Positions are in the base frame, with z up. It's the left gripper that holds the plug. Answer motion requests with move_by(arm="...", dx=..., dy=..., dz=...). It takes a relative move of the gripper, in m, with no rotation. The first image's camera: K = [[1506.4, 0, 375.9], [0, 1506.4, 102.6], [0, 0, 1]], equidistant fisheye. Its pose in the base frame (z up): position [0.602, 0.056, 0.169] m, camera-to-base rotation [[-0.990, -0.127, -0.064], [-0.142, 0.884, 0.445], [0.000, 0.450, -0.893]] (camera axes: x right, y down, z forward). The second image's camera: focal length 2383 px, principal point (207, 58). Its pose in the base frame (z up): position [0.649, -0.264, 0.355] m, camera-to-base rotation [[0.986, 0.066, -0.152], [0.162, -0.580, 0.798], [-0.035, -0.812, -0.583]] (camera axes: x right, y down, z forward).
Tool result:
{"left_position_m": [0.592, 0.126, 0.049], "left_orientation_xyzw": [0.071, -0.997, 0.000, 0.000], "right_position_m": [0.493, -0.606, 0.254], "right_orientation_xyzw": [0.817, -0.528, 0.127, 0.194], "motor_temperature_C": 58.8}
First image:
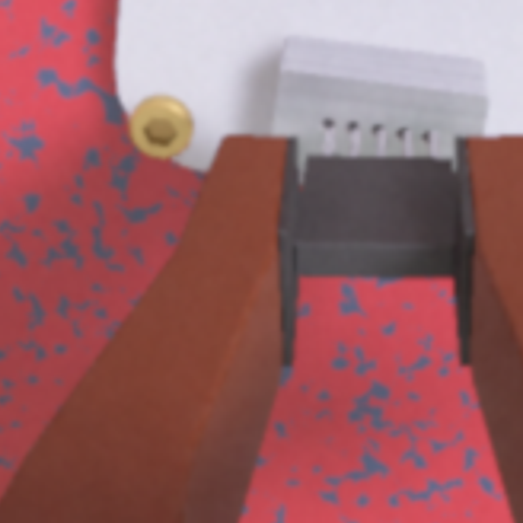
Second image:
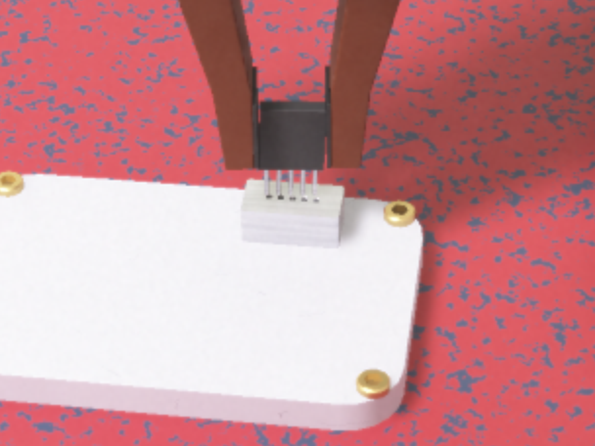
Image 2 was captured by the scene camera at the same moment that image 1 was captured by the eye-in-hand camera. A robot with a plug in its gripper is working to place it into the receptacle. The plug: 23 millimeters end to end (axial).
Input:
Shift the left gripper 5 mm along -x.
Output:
move_by(arm="left", dx=-0.005, dy=0.000, dz=0.000)
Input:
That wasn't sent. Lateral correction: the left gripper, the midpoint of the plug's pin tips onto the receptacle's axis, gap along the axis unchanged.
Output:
move_by(arm="left", dx=0.000, dy=0.001, dz=0.000)
